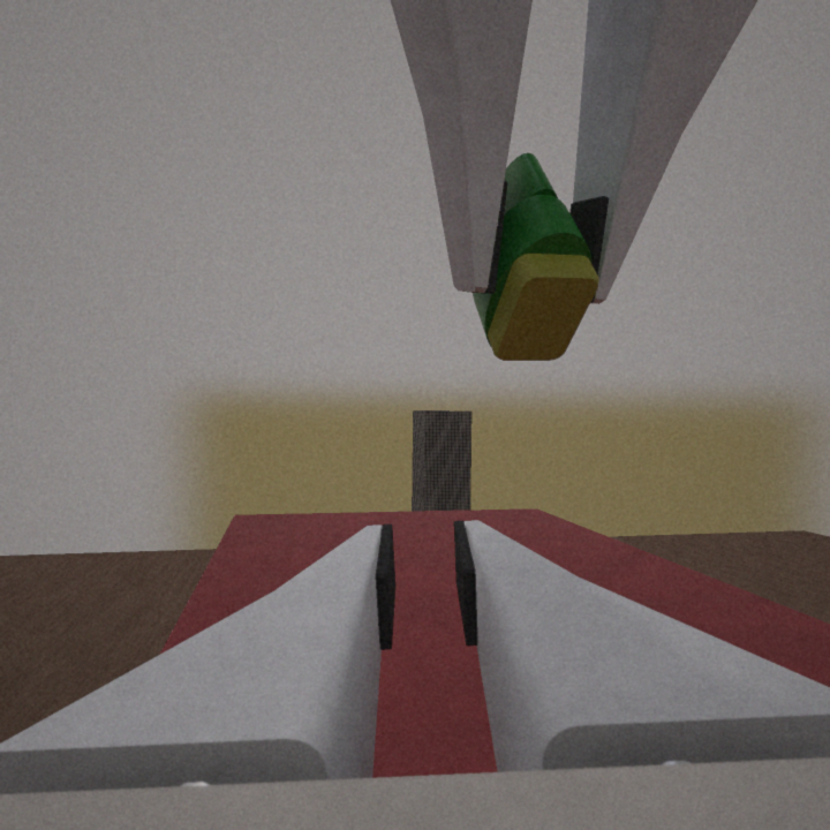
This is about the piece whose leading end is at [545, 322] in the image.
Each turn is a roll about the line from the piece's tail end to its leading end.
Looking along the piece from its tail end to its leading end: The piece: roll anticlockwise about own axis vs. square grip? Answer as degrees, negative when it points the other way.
-5

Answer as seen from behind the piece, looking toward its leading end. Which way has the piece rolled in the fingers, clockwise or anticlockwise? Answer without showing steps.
Clockwise

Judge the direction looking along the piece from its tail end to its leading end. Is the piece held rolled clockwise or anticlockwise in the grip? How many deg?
Clockwise, 5°

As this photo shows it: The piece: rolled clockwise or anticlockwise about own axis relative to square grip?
Anticlockwise
